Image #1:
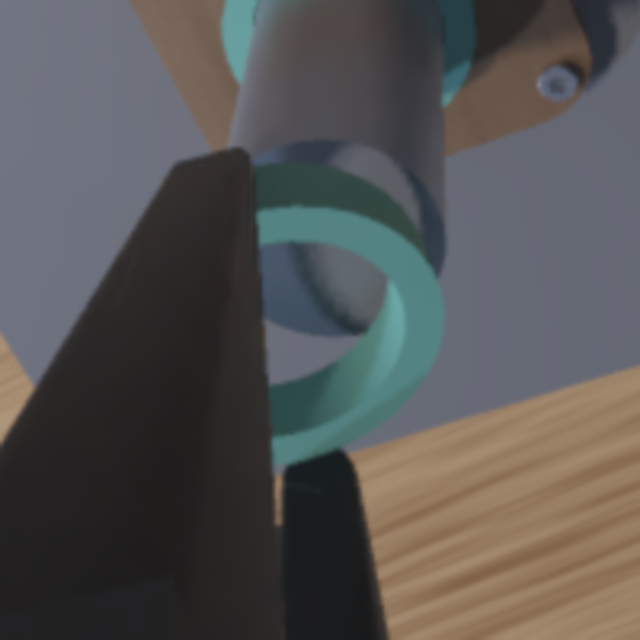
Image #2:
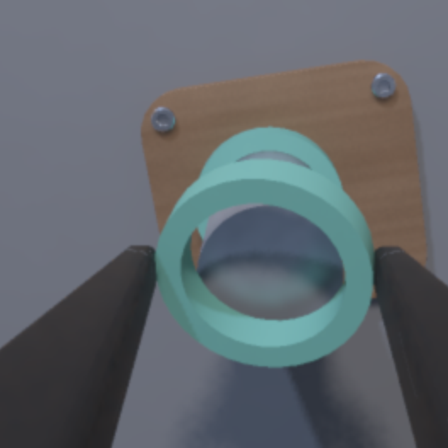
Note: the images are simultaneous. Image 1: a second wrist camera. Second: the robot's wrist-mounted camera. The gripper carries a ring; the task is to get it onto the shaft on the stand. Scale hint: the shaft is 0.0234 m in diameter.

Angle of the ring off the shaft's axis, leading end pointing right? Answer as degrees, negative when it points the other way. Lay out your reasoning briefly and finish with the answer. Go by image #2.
Leading end at [269, 254]
10 mm back along its center line: [258, 291]
If it were straight, that would be at [269, 277]
The difference has a component of 11.1 px left
At about 7.22 px/mm, that's 11.1 / 7.22 = 1.5 mm
Its back end leans asin(1.5 / 10) = 9° that way, so its leading end points right
Answer: 9

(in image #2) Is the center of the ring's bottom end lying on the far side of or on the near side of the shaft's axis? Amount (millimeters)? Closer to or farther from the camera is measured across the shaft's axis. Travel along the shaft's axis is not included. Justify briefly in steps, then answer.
Image #2: leading end at [269, 254], shaft at [270, 276]
Image #1: leading end at [267, 293], shaft at [327, 241]
Let g be the gap along the axis, d the offset away from image #2's camera, and s the offset to the right in image #2
s ≈ -0.1 mm
In image #2 it looks -3.3 mm out along the axis: 0.33 g + 0.94 d = -3.3
In image #1 it looks 5.5 mm out along the axis: 0.58 g - 0.29 d - 0.76 s = 5.5
Solving: g = 6.5 mm, d = -5.8 mm
Answer: Near side, 5.8 mm

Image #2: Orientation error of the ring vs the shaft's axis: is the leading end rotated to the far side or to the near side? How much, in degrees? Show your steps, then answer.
Leading end at [269, 254]
10 mm back along its center line: [258, 291]
If it were straight, that would be at [269, 277]
The difference has a component of 14.9 px to the far side
At about 6.83 px/mm, that's 14.9 / 6.83 = 2.2 mm
Its back end leans asin(2.2 / 10) = 13° that way, so its leading end points to the near side
Answer: Near side, 13°
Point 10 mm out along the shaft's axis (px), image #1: [321, 305]
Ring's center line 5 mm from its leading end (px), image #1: [275, 330]
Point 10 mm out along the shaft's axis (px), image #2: [270, 299]
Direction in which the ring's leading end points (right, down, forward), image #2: [0.15, -0.47, 0.87]
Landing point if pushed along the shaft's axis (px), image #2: [268, 242]
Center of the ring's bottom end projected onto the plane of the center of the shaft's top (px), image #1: [273, 253]
